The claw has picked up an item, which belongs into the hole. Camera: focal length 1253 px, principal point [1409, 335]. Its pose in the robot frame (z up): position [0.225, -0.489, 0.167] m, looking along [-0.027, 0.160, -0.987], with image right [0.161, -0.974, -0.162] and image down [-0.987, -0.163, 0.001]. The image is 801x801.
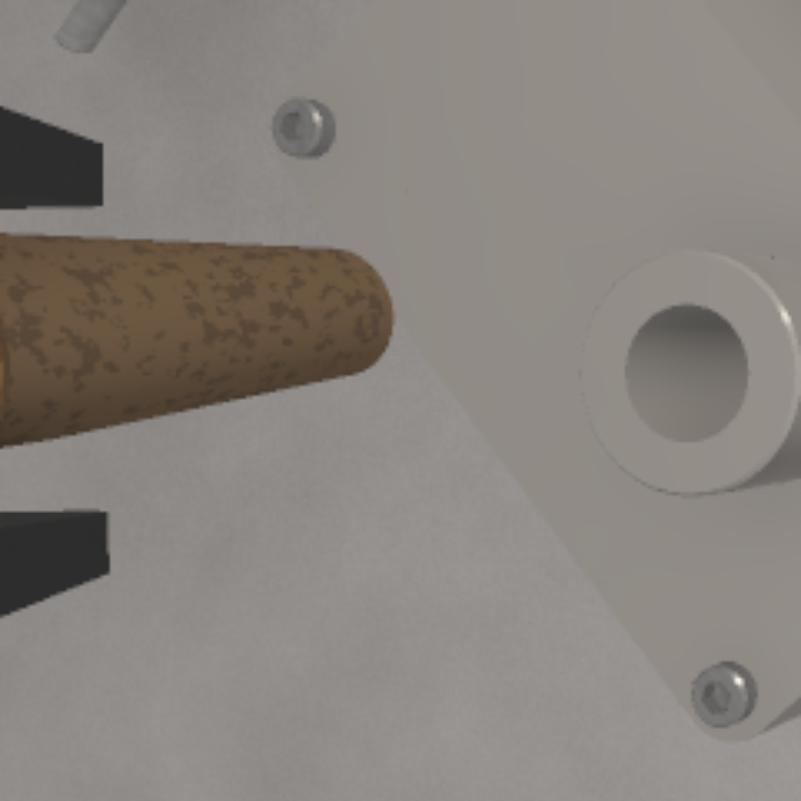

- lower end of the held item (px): [336, 312]
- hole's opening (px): [686, 373]
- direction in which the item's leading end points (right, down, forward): [0.14, -0.10, 0.99]
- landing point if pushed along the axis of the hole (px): [629, 317]
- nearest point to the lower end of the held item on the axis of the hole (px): [407, 385]
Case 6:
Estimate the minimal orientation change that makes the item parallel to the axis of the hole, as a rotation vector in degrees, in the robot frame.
[-2, 5, 0]
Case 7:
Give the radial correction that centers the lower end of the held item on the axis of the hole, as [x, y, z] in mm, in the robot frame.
[-4.4, -7.1, 0.0]
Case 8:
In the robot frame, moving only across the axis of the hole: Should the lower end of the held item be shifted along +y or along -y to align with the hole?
-y
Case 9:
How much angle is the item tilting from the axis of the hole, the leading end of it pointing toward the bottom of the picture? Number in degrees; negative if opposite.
-6
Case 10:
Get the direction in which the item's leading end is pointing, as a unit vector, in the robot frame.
[0.09, 0.04, -0.99]
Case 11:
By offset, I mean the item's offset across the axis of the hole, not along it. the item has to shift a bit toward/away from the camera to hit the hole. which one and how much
toward, 6.2 mm
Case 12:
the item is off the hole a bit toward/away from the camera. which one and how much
away, 6.2 mm
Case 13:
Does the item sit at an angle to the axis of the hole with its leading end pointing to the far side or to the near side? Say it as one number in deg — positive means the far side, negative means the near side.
+1
